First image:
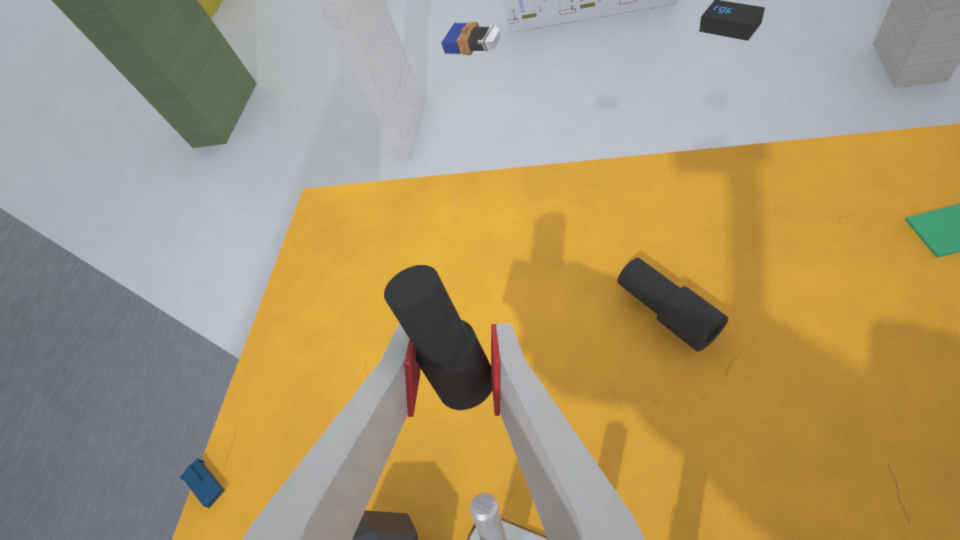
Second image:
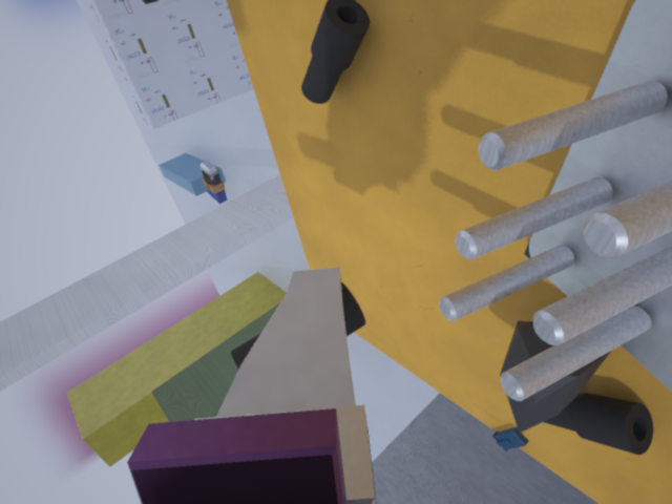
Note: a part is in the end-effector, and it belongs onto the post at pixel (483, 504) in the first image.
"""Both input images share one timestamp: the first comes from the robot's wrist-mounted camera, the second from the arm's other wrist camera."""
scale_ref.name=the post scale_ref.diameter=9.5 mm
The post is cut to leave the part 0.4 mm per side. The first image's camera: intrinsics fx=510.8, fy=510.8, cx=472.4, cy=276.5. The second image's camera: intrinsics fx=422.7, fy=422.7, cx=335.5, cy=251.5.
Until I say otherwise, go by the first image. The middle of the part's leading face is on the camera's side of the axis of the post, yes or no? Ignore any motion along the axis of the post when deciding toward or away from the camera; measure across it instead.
No
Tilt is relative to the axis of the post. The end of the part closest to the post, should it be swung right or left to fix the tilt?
It should be swung left.
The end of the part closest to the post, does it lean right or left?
It leans right.
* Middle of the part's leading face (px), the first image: (466, 384)
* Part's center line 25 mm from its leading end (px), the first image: (442, 340)
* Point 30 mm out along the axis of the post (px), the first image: (470, 460)
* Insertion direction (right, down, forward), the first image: [0.14, 0.73, 0.66]
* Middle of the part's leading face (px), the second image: (351, 302)
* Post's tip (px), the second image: (445, 310)
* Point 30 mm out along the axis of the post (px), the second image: (372, 343)
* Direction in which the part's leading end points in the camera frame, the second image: [0.85, -0.49, 0.22]
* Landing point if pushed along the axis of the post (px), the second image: (399, 282)
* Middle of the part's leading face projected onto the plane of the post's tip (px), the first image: (475, 419)
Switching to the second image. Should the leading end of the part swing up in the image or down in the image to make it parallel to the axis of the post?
Down
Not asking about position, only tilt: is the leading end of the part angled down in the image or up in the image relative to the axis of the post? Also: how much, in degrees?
8° up
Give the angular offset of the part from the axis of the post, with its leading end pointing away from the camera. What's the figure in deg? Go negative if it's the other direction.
-5
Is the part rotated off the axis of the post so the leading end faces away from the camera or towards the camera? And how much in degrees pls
5° towards
